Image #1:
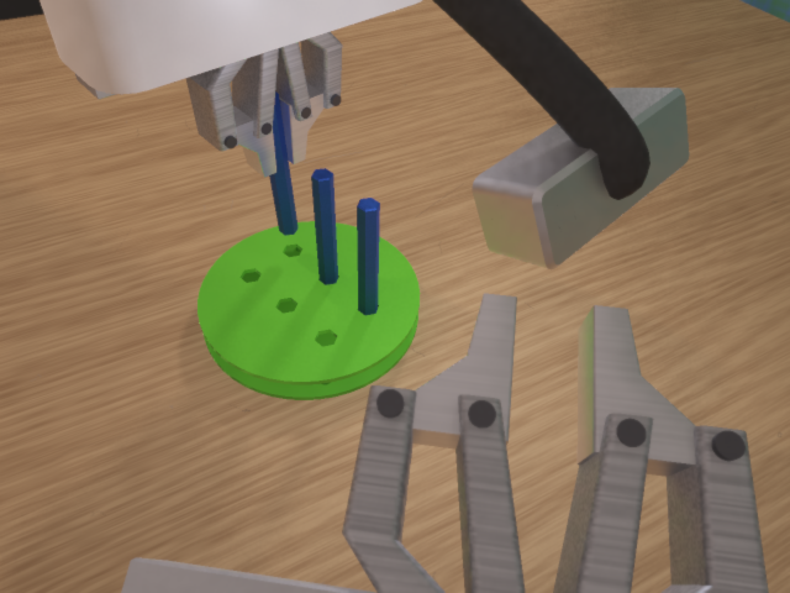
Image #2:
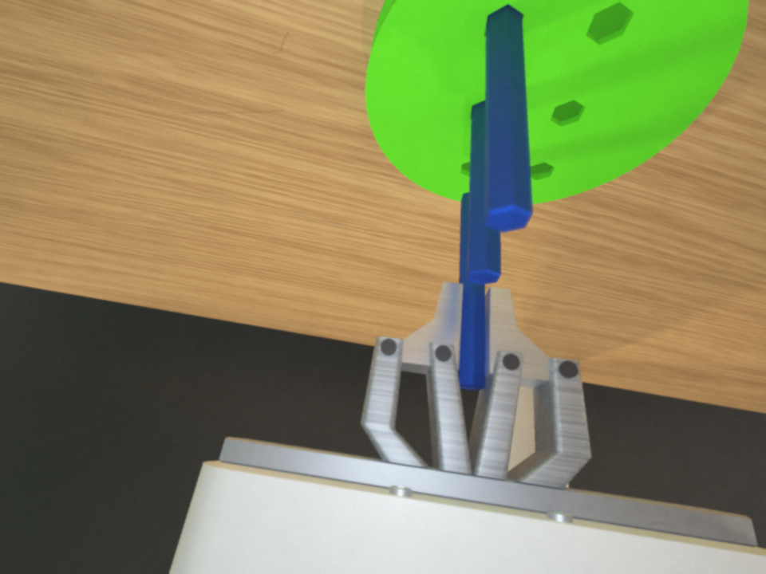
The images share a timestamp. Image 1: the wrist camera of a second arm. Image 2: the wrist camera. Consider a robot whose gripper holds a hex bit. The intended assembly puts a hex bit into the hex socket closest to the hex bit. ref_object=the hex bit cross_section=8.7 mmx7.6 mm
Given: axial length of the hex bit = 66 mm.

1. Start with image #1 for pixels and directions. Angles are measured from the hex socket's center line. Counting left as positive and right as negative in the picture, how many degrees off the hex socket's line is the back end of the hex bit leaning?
1.8°
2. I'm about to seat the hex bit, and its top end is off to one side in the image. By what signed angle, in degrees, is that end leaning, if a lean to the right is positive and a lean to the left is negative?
-1.8°
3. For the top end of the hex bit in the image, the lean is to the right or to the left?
left
